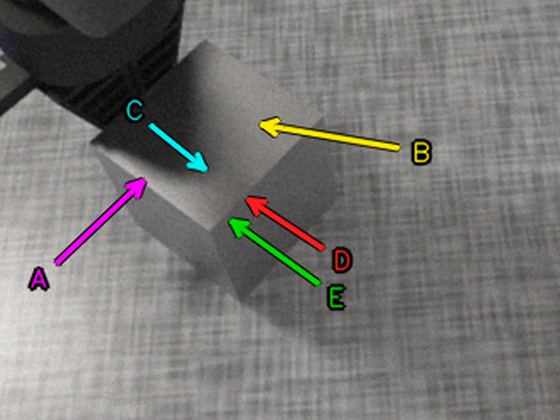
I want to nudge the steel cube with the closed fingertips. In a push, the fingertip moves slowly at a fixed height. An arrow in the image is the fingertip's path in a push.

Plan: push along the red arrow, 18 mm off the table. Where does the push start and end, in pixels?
From (321, 247) to (249, 200)

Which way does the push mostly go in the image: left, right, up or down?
left

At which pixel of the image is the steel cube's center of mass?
(222, 173)

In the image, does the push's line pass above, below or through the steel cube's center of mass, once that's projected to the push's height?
Through it

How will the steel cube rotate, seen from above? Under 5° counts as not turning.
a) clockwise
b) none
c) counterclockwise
b
